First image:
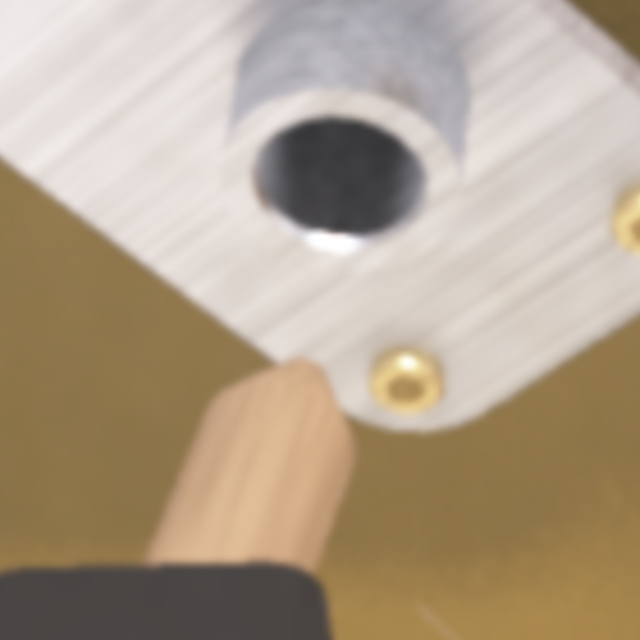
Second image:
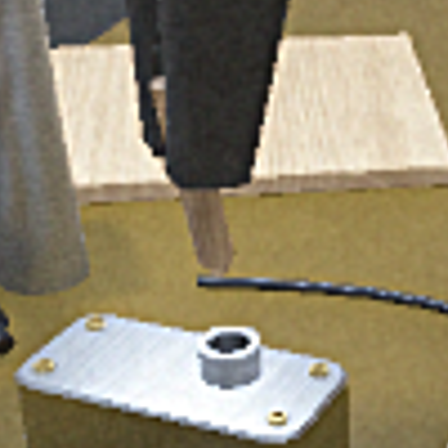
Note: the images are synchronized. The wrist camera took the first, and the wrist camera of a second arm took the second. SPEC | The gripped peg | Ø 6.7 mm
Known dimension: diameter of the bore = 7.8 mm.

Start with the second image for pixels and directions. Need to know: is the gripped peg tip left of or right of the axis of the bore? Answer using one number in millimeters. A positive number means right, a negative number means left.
-0.4
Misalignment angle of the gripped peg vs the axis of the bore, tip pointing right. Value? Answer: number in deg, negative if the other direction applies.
+9
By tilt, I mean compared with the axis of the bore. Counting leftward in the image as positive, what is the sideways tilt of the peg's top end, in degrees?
9°
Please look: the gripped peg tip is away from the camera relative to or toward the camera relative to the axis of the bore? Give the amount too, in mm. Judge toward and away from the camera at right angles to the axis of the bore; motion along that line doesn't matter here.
0.6 mm away
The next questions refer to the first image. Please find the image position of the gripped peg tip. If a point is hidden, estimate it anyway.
(304, 374)
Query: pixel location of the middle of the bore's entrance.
(340, 183)
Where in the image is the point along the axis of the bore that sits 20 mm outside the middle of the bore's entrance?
(295, 493)
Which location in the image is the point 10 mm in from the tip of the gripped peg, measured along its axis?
(241, 538)
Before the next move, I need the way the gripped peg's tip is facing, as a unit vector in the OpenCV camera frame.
[0.26, -0.66, 0.71]
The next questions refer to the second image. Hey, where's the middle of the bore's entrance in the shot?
(228, 342)
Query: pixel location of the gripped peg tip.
(221, 275)
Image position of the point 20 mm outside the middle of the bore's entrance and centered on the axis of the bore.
(221, 244)
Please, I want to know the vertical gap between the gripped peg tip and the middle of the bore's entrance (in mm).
13.5
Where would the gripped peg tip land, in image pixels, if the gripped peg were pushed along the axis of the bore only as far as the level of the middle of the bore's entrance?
(226, 340)
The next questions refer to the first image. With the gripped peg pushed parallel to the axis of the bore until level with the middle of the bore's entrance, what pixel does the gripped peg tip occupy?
(334, 172)
